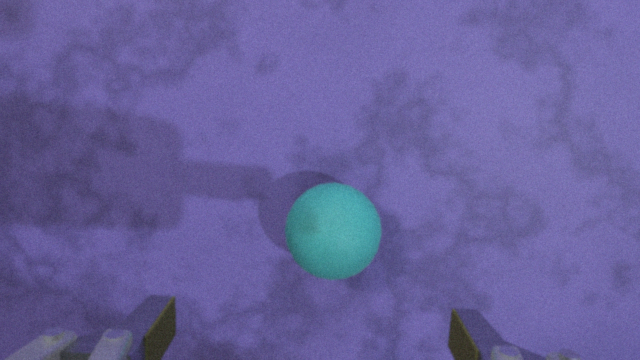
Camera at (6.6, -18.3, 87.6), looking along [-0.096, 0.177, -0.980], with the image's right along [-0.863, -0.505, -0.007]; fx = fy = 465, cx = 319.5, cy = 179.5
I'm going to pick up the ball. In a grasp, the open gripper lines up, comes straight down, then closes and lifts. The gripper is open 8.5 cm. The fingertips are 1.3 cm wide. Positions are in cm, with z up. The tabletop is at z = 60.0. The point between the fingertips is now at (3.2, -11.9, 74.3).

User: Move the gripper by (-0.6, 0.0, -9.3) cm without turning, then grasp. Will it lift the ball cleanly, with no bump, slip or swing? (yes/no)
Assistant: no

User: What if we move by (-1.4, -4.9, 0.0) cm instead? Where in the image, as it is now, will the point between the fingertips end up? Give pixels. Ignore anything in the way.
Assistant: (436, 210)

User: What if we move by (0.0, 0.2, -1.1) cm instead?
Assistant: (309, 310)

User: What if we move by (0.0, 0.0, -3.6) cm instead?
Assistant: (314, 274)

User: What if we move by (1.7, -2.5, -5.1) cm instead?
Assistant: (311, 189)
